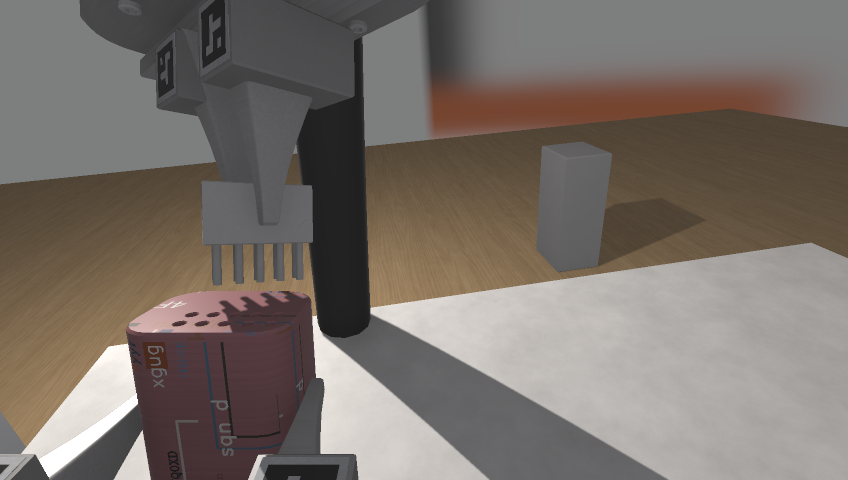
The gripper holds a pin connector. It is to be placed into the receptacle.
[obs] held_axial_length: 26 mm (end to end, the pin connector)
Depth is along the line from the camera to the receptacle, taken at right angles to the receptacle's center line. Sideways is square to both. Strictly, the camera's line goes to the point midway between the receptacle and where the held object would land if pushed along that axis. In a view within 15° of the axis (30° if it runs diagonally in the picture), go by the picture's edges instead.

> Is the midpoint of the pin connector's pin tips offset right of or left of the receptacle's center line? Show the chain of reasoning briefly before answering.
Leading end at [259, 280], receptacle at [230, 318]
Gap along the axis ≈ 3.4 mm
Pushed straight in, it lands at [260, 292]
Its miss has a component of 32.4 px right
Scale that way ≈ 4.37 px/mm
Offset = 32.4 / 4.37 = 7.4 mm
So: Right

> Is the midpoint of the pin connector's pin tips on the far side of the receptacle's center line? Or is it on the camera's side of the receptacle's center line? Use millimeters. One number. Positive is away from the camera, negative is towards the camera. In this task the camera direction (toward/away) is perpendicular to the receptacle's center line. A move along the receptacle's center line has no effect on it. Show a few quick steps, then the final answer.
Leading end at [259, 280], receptacle at [230, 318]
Gap along the axis ≈ 3.4 mm
Pushed straight in, it lands at [260, 292]
Its miss has a component of 21.5 px away from the camera
Scale that way ≈ 1.34 px/mm
Offset = 21.5 / 1.34 = 16.0 mm
So: +16.0

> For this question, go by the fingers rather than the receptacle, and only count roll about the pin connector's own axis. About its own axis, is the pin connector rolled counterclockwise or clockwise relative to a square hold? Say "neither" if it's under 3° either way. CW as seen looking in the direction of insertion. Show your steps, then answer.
Across its leading end, its midline runs from [213, 284] to [301, 278]
Square in the fingers, that would run from [216, 285] to [296, 276]
So it's rolled about 19° clockwise
So: Clockwise

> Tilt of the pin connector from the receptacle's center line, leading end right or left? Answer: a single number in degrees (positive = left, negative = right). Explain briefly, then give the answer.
Leading end at [259, 280]
10 mm back along its center line: [258, 243]
If it were straight, that would be at [255, 244]
The difference has a component of 2.8 px right
At about 4.04 px/mm, that's 2.8 / 4.04 = 0.7 mm
Its rear end leans asin(0.7 / 10) = 4° that way, so its leading end points left
So: +4

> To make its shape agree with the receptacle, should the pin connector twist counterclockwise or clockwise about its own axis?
Clockwise

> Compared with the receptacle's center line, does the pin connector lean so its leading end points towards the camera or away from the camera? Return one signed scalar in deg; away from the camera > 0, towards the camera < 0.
-10

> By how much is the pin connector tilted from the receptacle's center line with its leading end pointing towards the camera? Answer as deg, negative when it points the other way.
+10

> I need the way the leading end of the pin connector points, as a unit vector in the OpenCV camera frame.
[0.01, 1.00, 0.04]

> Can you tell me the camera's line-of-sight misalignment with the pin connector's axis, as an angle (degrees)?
83°
